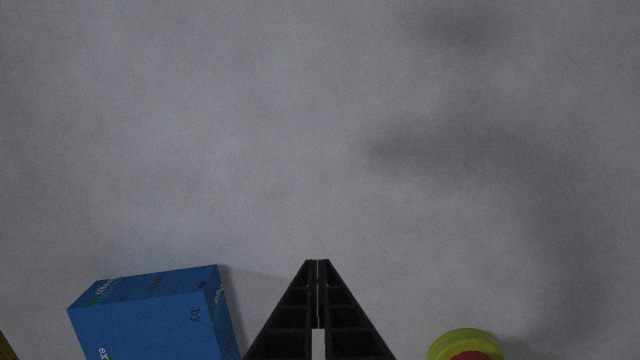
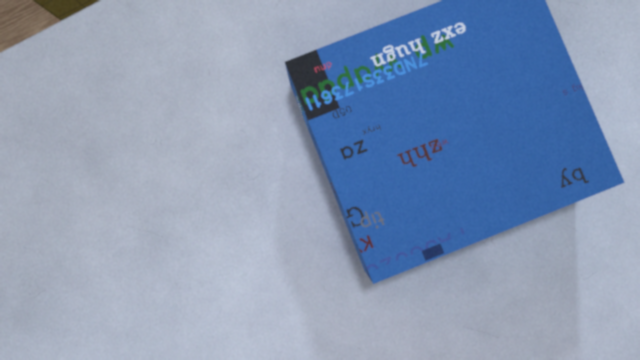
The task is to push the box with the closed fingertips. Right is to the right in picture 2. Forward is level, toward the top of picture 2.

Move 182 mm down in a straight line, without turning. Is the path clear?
Yes
